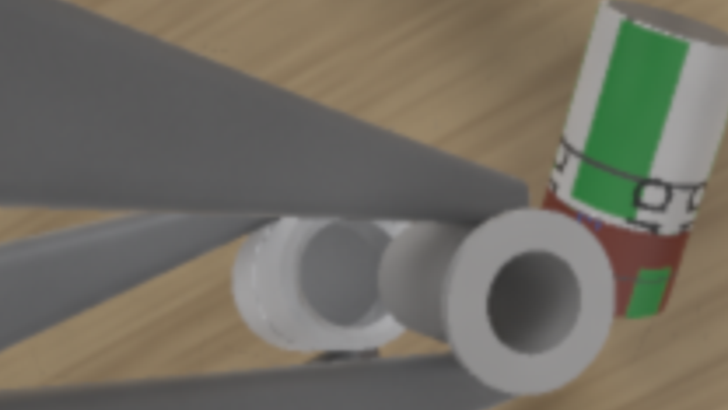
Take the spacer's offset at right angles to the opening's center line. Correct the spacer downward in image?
No
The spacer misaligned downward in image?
Yes
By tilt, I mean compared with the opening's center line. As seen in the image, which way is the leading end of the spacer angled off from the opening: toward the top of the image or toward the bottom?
top
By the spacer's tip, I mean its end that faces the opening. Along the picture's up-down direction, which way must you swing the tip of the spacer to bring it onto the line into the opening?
Downward
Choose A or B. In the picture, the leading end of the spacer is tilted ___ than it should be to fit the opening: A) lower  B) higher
B
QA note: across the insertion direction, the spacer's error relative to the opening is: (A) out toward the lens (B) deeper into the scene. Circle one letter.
B
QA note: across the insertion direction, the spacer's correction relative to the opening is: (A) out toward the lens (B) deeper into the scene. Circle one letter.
A
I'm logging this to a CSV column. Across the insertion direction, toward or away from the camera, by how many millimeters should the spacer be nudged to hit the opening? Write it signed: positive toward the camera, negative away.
2.5
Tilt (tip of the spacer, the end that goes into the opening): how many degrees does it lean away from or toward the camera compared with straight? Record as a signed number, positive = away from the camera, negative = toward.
5°
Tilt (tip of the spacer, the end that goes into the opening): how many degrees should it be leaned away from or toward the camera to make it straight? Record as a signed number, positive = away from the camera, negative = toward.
-5°
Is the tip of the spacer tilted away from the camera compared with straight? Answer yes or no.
yes
